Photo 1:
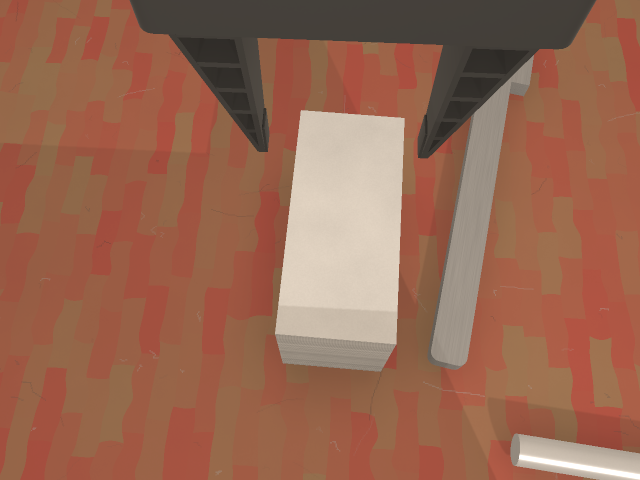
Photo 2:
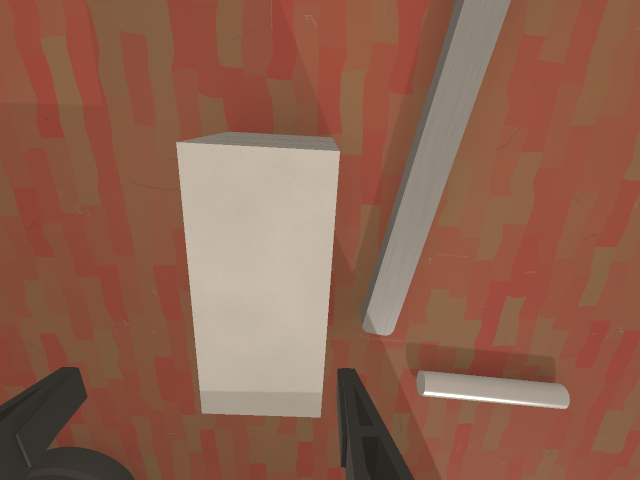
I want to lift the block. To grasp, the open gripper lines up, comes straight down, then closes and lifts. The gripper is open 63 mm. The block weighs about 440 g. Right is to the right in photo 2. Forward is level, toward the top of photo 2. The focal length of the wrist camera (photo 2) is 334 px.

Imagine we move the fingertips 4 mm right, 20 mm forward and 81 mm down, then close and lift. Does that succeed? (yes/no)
yes

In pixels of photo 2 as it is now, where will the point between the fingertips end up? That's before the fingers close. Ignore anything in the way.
[267, 215]

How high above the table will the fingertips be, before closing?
43 mm

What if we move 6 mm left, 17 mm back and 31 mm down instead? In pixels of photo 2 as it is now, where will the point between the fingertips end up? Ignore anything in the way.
[226, 355]

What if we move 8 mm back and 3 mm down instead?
[217, 397]
